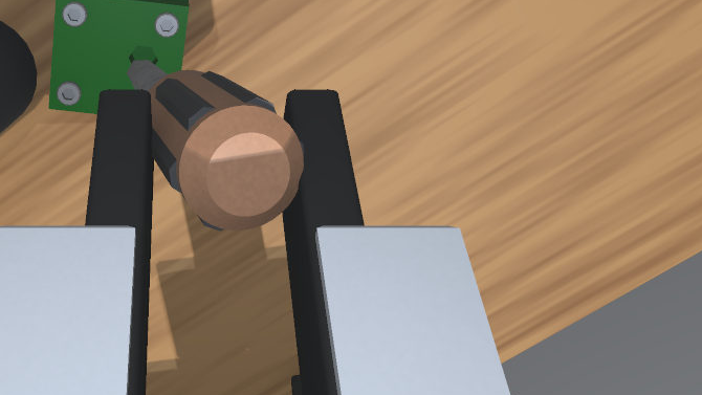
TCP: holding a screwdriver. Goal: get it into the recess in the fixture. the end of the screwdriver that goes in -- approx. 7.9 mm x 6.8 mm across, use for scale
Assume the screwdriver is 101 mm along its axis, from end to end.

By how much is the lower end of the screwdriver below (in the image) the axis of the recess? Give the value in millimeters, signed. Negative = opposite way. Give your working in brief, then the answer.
Tip at (140,72), recess at (143,59)
Gap along the axis ≈ 9.9 mm
Pushed straight in, it lands at (142,63)
Its miss has a component of 4.8 px down in the image
Scale that way ≈ 3.52 px/mm
Offset = 4.8 / 3.52 = 1.4 mm
Answer: 1.4

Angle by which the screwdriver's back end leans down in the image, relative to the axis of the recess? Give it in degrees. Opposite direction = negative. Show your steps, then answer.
Tip at (140,72)
50 mm back along its center line: (176,106)
If it were straight, that would be at (129,134)
The difference has a component of 26.1 px up in the image
At about 4.81 px/mm, that's 26.1 / 4.81 = 5.4 mm
Its back end leans asin(5.4 / 50) = 6° that way, so its tip points down in the image
Answer: -6

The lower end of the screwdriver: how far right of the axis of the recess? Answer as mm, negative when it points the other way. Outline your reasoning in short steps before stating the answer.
Tip at (140,72), recess at (143,59)
Gap along the axis ≈ 9.9 mm
Pushed straight in, it lands at (142,63)
Its miss has a component of 0.9 px left
Scale that way ≈ 3.6 px/mm
Offset = 0.9 / 3.6 = 0.2 mm
Answer: -0.2

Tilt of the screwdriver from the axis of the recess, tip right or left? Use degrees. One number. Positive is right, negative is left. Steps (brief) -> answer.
Tip at (140,72)
50 mm back along its center line: (176,106)
If it were straight, that would be at (129,134)
The difference has a component of 46.4 px right
At about 5.05 px/mm, that's 46.4 / 5.05 = 9.2 mm
Its back end leans asin(9.2 / 50) = 11° that way, so its tip points left
Answer: -11

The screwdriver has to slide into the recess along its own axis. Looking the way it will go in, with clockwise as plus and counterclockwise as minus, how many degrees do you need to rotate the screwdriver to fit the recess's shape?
+7°

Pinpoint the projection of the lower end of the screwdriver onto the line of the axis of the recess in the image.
(141,67)

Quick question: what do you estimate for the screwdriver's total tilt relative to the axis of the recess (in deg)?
12
